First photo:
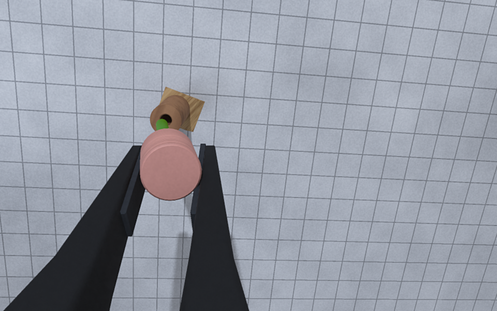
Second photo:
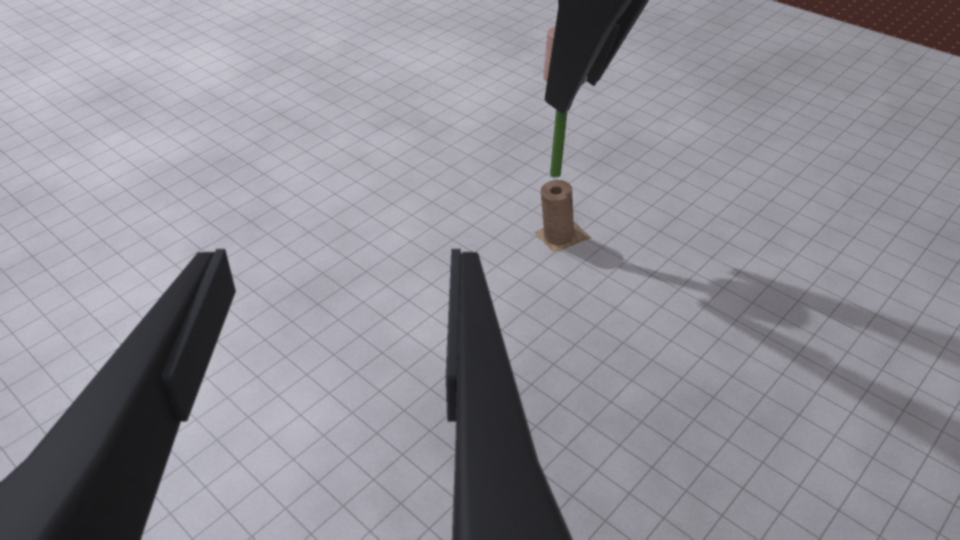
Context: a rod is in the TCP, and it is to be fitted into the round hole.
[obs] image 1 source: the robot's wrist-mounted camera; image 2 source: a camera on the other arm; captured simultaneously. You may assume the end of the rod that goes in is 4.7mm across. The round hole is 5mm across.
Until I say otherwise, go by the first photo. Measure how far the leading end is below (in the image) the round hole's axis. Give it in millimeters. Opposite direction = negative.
0.0
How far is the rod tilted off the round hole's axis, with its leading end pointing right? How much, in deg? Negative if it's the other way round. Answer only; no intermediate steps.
-14
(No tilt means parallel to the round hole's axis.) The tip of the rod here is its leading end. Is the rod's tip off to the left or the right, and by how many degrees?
The left, 14°
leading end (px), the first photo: (161, 124)
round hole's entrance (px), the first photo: (165, 120)
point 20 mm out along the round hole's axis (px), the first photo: (155, 131)
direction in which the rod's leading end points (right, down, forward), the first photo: [-0.24, -0.29, 0.93]
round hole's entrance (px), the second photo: (556, 190)
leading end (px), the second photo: (555, 175)
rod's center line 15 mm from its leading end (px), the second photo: (558, 141)
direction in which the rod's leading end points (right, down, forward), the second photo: [-0.03, 0.81, 0.58]
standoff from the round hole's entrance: 8.0 mm
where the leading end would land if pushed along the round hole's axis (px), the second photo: (556, 190)
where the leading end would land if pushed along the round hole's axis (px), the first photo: (165, 120)
